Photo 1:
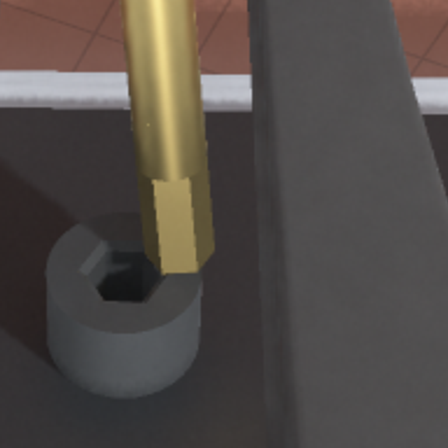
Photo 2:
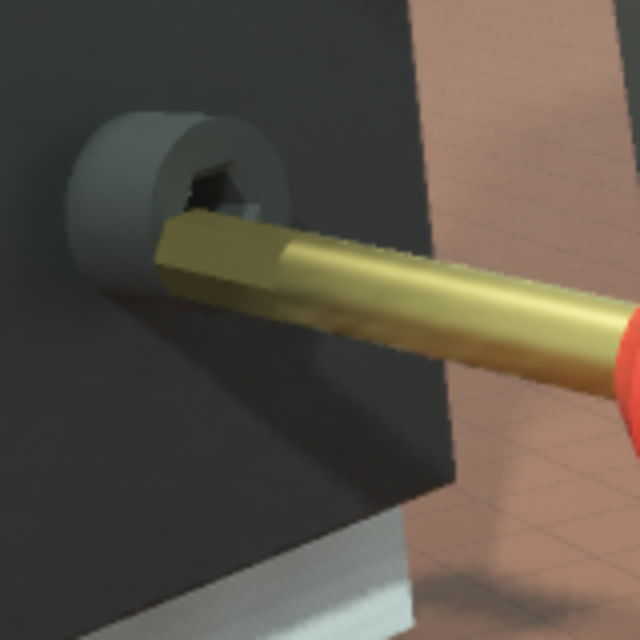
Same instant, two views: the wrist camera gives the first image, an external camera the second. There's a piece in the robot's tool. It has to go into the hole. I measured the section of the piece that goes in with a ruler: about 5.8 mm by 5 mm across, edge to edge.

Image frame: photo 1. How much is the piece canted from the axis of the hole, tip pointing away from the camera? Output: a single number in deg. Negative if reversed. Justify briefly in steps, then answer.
If it were straight, the piece would be seen about 41° from end-on
It's seen about 49° from end-on
Its rear end leans 49 - 41 = 8° further from the camera, so its tip points nearer to the camera
Answer: -8
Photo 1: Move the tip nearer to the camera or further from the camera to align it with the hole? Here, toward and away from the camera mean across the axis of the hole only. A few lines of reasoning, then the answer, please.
Photo 1: tip at (180, 255), hole at (124, 271)
Photo 2: tip at (178, 250), hole at (221, 215)
Let g be the gap along the axis, d the offset away from photo 1's camera, and s the offset to the right in photo 1
s ≈ 4.6 mm
In photo 1 it looks 1.3 mm out along the axis: 0.66 g + 0.75 d - 0.02 s = 1.3
In photo 2 it looks 2.5 mm across the axis (down is positive): 0.96 d + 0.27 s = 2.5
Solving: g = 0.6 mm, d = 1.3 mm
Answer: Nearer
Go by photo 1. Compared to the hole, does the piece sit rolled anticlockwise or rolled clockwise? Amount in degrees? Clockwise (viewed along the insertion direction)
0 degrees
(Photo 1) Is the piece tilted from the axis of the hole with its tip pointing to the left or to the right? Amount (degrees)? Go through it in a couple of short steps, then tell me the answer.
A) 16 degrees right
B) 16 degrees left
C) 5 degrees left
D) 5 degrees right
Tip at (180, 255)
20 mm back along its center line: (161, 56)
If it were straight, that would be at (185, 78)
The difference has a component of 23.7 px to the left
At about 12.88 px/mm, that's 23.7 / 12.88 = 1.8 mm
Its rear end leans asin(1.8 / 20) = 5° that way, so its tip points to the right
Answer: D
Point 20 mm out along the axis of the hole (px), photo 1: (125, 93)
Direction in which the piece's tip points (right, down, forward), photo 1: [0.07, 0.89, 0.44]
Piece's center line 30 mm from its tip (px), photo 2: (572, 340)
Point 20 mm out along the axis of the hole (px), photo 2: (453, 234)
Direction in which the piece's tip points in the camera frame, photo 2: [-0.78, -0.20, 0.59]
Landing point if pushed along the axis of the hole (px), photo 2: (172, 250)
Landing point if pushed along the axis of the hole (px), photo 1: (179, 260)
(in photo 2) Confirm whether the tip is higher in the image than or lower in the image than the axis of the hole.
Lower
